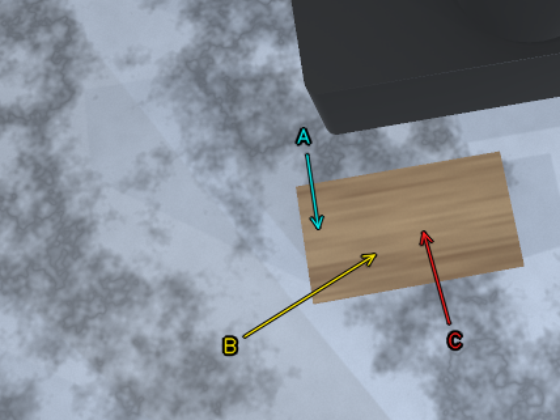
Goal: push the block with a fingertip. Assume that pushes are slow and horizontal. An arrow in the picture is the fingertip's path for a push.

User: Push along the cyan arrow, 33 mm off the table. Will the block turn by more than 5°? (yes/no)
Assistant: yes
